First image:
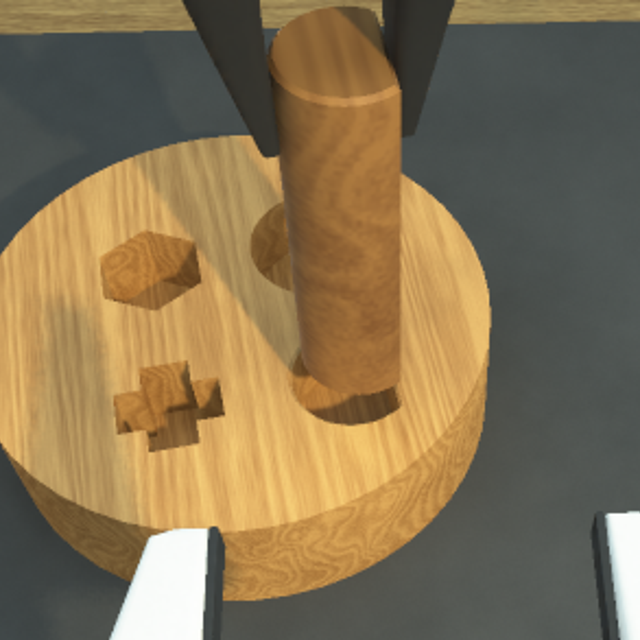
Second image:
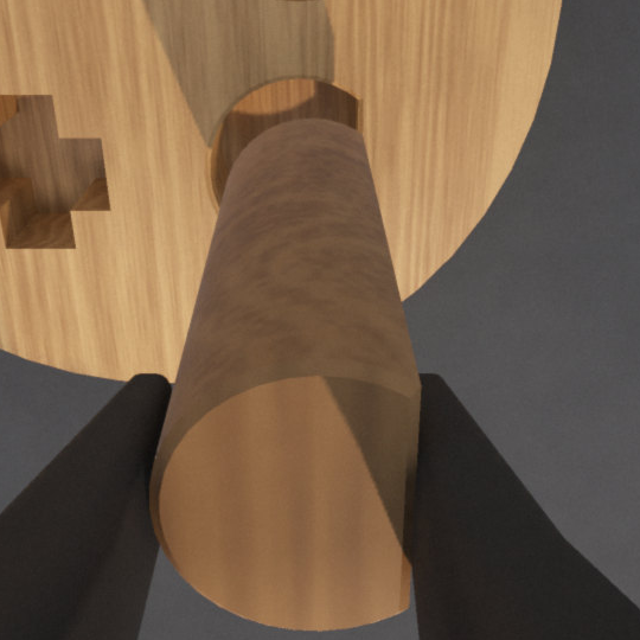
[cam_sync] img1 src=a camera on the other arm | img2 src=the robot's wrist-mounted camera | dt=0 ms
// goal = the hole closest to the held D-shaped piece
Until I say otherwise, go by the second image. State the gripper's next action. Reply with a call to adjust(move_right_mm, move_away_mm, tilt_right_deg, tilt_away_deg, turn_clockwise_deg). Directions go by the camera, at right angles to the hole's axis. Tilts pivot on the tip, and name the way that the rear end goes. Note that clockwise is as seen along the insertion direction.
adjust(-2.7, -2.2, -2, 1, 0)
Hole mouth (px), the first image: x=352, y=373
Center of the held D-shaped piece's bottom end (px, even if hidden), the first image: x=359, y=352
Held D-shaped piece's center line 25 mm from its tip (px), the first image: x=356, y=291
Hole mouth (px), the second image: x=301, y=175
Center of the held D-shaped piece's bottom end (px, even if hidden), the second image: x=311, y=205
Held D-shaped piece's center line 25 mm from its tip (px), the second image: x=312, y=251
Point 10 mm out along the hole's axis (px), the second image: x=299, y=190
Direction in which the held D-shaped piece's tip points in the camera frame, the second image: [-0.03, -0.50, 0.87]
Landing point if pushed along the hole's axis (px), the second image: x=313, y=186
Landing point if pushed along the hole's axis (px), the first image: x=361, y=377
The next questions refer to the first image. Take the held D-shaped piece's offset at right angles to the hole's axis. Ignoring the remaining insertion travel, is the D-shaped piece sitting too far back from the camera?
No.
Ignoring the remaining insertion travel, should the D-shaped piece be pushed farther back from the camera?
Yes.
